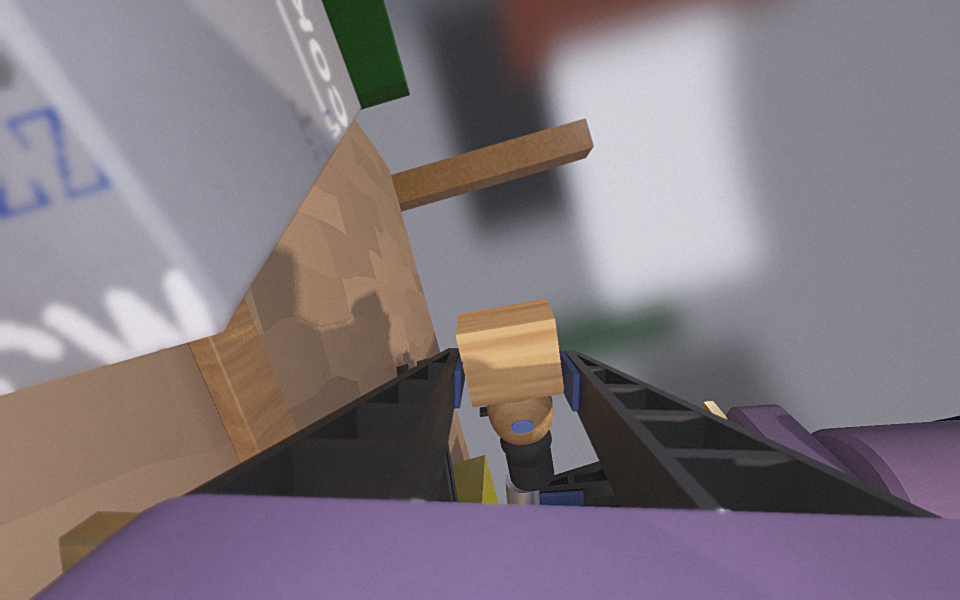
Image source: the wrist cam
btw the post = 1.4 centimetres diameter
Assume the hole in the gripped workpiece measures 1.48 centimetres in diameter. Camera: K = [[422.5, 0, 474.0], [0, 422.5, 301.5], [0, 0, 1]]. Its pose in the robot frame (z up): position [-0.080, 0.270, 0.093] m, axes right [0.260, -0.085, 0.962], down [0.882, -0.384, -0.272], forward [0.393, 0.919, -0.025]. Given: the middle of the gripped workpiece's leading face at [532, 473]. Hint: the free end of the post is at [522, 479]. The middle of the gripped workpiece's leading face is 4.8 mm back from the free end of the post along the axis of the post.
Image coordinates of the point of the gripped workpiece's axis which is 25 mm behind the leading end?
[523, 425]
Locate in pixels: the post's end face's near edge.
[522, 493]
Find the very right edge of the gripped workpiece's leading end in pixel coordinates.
[554, 471]
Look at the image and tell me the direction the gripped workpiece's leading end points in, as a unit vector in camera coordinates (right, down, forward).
[0.19, 0.91, 0.38]
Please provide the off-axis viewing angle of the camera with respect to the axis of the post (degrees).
44
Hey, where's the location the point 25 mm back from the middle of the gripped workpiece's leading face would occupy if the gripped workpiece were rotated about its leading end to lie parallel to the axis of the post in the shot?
[529, 424]
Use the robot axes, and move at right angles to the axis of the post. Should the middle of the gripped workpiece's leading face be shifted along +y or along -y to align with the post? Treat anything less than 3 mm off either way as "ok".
ok
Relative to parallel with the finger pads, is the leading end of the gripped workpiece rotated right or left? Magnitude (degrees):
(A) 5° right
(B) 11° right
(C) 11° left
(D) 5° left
B
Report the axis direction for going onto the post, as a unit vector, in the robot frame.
[0.98, 0.00, -0.17]
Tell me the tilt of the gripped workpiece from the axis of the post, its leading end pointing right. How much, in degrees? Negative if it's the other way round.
+6
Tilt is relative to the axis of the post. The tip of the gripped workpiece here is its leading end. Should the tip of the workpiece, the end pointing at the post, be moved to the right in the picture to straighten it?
No
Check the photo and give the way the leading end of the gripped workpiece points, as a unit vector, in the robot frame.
[1.00, -0.01, -0.07]
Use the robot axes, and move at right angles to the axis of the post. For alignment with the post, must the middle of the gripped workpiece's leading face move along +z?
no
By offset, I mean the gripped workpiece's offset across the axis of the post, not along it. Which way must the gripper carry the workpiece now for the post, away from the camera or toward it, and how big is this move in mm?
Away from the camera, 2 mm.
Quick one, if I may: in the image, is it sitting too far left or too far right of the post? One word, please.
right
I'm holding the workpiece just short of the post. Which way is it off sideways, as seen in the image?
Right.
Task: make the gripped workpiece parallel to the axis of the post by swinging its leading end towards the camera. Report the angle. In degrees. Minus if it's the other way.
0
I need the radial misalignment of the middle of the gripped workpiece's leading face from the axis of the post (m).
0.005
